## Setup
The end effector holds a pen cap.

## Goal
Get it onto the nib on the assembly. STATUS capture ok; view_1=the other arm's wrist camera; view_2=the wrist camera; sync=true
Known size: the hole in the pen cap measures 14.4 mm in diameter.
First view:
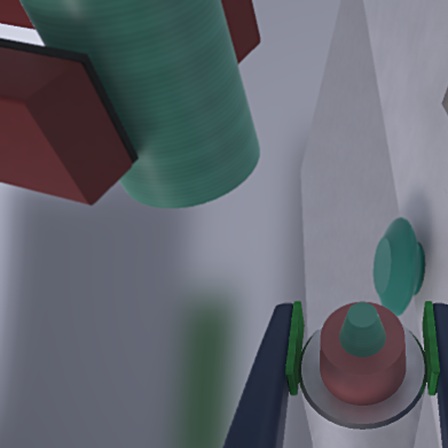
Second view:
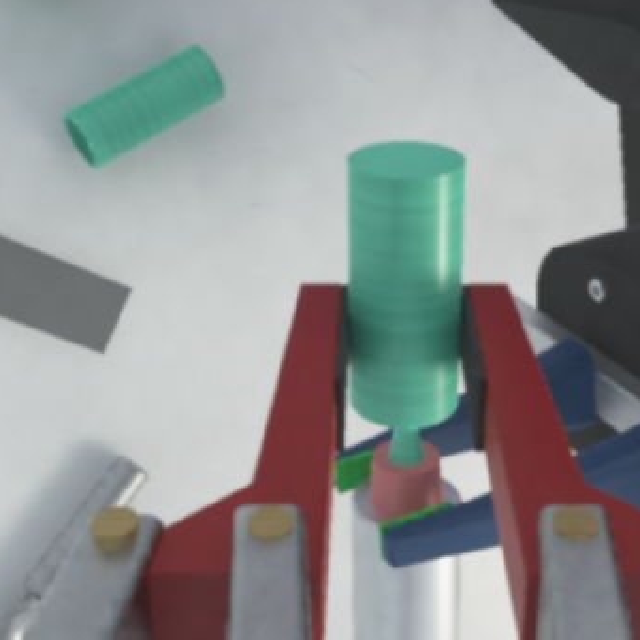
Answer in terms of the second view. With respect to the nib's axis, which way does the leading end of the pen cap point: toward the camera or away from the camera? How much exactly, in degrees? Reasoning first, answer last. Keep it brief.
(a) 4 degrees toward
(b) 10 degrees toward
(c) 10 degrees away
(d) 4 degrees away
If it were straight, the pen cap would be seen about 62° from end-on
It's seen about 58° from end-on
Its rear end leans 62 - 58 = 4° toward the camera, so its leading end points away from the camera
=> d
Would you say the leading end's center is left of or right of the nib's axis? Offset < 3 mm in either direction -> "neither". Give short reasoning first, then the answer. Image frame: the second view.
Leading end at (403, 399), nib at (406, 428)
Gap along the axis ≈ 18.5 mm
Pushed straight on, it lands at (403, 502)
Its miss has a component of 2.8 px left
Scale that way ≈ 5.77 px/mm
Offset = 2.8 / 5.77 = 0.5 mm
=> neither
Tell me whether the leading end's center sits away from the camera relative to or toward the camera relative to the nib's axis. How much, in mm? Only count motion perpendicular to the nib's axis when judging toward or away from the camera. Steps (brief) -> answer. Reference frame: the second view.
The second view: leading end at (403, 399), nib at (406, 428)
The first view: leading end at (192, 162), nib at (362, 314)
Let g be the gap along the axis, d the offset away from the second view's camera, and s the offset to the right in the second view
s ≈ -0.5 mm
In the second view it looks 4.4 mm out along the axis: 0.87 g + 0.5 d = 4.4
In the first view it looks -20.9 mm across the axis (right is positive): 0.9 d - 0.43 s = -20.9
Solving: g = 18.5 mm, d = -23.5 mm
=> 23.5 mm toward
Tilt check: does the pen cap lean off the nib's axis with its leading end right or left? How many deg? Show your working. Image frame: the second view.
Leading end at (403, 399)
30 mm back along its center line: (405, 222)
If it were straight, that would be at (403, 217)
The difference has a component of 2.0 px right
At about 6.74 px/mm, that's 2.0 / 6.74 = 0.3 mm
Its rear end leans asin(0.3 / 30) = 1° that way, so its leading end points left
=> 1 degree left
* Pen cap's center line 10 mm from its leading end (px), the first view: (162, 88)
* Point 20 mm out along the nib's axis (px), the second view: (406, 328)
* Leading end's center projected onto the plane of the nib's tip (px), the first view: (224, 258)
